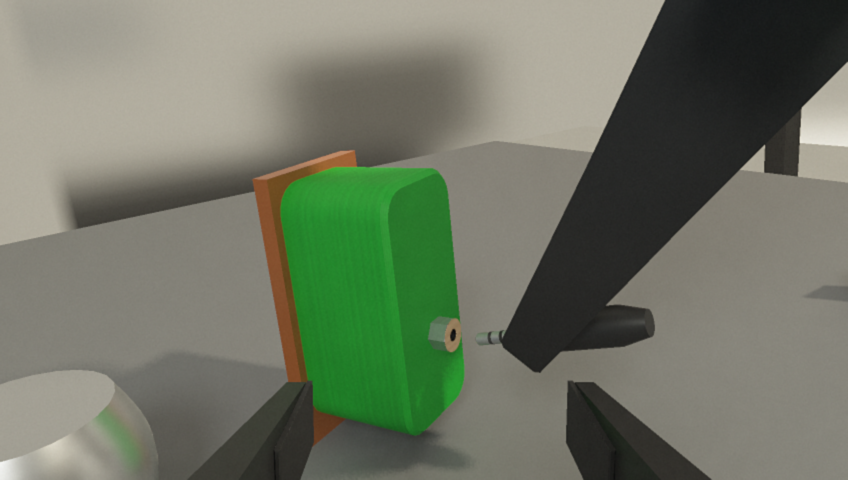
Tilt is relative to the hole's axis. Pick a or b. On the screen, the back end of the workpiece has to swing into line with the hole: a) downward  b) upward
a
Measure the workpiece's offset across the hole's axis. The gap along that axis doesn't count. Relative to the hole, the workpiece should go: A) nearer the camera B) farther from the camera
B
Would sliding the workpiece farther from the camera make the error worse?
No
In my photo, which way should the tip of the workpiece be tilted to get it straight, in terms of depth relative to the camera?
Toward the camera
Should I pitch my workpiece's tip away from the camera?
No.
